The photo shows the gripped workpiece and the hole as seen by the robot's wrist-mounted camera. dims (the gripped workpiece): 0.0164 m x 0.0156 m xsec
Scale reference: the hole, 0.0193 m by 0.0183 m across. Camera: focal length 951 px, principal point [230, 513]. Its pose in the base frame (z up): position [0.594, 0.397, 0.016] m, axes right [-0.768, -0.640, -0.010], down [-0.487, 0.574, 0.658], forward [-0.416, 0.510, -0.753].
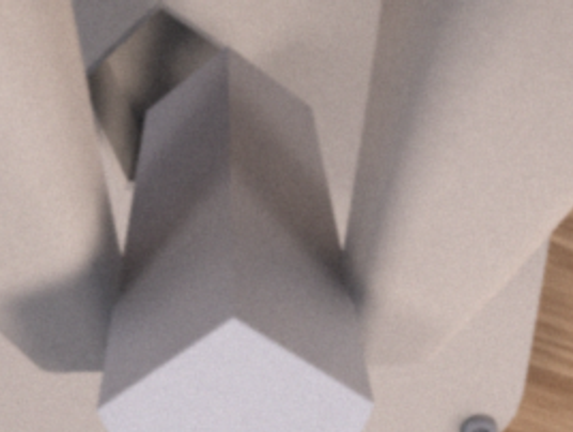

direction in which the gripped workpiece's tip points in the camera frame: [-0.01, -0.66, 0.75]
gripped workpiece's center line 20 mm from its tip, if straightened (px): [227, 220]
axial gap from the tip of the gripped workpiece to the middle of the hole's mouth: 11.7 mm

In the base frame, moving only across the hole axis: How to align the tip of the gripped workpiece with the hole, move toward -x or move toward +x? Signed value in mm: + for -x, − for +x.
-4.4

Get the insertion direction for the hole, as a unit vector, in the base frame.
[0.00, 0.00, -1.00]

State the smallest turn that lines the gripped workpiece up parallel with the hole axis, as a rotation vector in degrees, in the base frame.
[-1, 1, 0]

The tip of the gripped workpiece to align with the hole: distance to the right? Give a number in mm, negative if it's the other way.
-6.5

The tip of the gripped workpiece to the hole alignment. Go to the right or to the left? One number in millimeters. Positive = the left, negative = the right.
+6.5

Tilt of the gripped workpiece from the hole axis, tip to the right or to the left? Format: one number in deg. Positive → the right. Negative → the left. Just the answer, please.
-1.1

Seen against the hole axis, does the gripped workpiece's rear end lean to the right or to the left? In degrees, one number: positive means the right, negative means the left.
+1.1
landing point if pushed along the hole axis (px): [230, 98]
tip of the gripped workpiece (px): [229, 136]

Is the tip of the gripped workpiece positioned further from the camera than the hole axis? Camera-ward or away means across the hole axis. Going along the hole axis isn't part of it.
no

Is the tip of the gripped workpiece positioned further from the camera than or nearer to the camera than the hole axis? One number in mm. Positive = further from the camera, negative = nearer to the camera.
-2.0
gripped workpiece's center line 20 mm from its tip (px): [231, 221]
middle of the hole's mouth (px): [170, 109]
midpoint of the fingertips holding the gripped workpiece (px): [233, 324]

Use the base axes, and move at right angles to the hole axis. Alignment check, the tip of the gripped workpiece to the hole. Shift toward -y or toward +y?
+y

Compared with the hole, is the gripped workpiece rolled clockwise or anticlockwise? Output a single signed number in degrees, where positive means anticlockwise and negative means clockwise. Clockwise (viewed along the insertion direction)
-2.1

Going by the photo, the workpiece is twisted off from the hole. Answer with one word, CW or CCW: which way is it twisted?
CW
